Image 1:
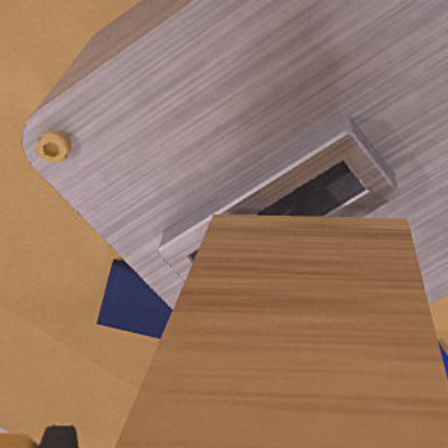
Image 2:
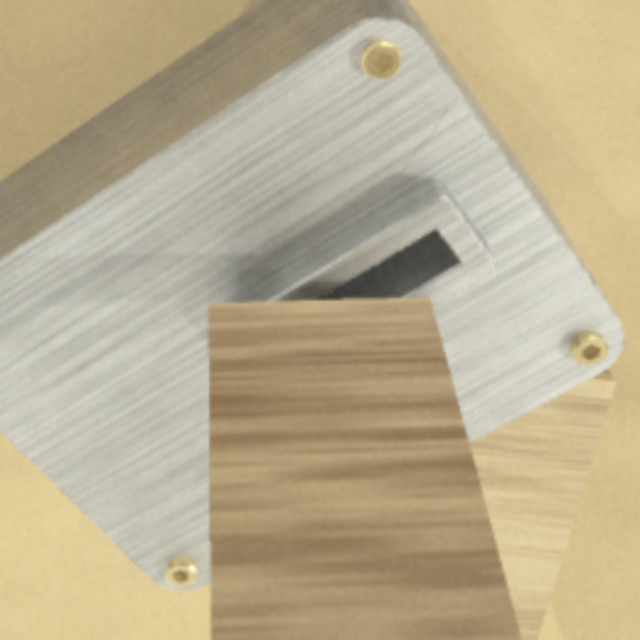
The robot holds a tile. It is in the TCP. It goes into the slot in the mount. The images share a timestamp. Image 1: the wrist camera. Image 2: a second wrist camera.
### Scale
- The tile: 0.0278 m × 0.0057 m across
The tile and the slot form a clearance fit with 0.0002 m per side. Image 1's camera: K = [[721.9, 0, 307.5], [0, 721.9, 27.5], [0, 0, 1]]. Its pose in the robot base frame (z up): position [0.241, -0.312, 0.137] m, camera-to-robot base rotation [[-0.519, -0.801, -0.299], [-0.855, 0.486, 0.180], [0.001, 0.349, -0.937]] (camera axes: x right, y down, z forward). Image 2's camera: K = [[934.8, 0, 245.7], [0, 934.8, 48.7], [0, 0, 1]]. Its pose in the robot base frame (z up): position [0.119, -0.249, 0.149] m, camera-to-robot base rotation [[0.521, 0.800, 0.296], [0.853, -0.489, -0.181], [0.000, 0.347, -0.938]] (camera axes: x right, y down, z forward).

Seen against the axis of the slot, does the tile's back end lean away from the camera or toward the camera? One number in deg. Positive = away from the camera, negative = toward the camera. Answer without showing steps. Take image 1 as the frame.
-12
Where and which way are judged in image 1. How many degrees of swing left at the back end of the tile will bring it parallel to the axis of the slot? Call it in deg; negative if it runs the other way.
-3
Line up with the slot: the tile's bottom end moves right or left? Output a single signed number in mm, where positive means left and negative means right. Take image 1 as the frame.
4.9
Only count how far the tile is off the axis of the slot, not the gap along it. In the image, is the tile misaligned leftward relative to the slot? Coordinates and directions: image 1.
No
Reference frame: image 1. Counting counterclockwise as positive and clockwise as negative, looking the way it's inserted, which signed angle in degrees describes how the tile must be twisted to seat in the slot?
36°
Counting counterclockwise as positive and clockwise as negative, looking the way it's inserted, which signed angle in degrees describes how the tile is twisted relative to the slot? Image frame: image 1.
-36°
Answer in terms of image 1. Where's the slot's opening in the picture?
[276, 224]
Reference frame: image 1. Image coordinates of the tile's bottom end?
[309, 234]
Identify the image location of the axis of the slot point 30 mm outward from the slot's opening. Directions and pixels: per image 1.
[265, 392]
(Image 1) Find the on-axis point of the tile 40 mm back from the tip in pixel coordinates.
[294, 424]
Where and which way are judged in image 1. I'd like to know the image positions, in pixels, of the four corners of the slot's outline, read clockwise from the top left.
[188, 256], [343, 161], [366, 191], [213, 283]
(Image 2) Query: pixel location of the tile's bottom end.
[318, 314]
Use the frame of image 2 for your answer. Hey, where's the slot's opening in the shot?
[355, 302]
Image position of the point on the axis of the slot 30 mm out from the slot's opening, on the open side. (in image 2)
[388, 484]
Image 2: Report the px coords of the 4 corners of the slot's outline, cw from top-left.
[253, 339], [436, 230], [461, 263], [279, 370]
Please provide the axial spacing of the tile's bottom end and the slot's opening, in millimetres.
2.5 mm
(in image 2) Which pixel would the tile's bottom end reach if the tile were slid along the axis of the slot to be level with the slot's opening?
[317, 302]
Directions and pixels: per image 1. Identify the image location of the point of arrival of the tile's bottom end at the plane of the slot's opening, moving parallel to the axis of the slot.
[309, 224]
